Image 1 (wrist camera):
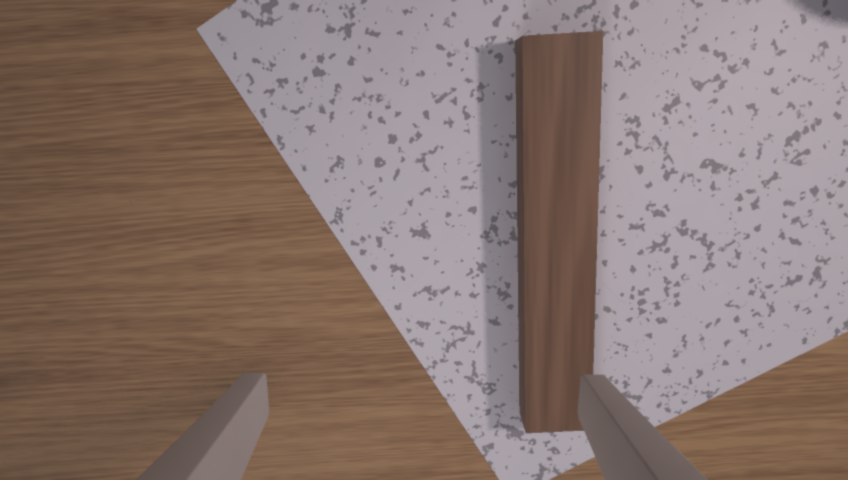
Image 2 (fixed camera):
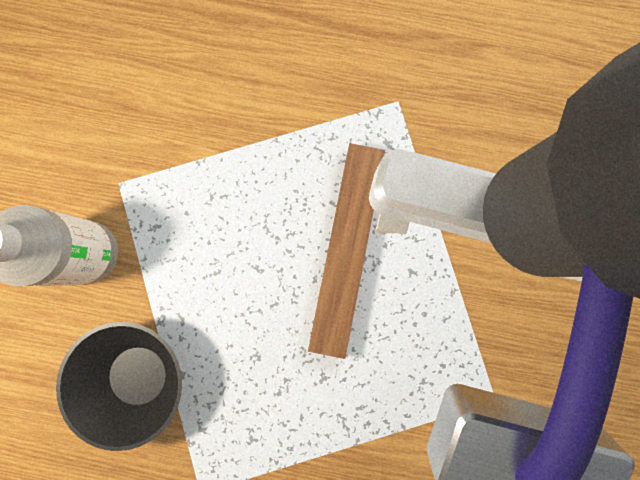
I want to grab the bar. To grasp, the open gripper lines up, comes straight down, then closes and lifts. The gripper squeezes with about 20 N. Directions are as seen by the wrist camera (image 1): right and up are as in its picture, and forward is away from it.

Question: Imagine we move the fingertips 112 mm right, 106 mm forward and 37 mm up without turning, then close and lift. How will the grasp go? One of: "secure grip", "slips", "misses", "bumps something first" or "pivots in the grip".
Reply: bumps something first

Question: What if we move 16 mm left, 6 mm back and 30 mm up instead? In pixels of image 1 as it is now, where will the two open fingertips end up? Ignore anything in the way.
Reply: (209, 297) and (532, 299)

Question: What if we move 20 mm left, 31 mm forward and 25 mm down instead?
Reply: (238, 435) and (500, 436)

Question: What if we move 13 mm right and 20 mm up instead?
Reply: (308, 329) and (619, 331)
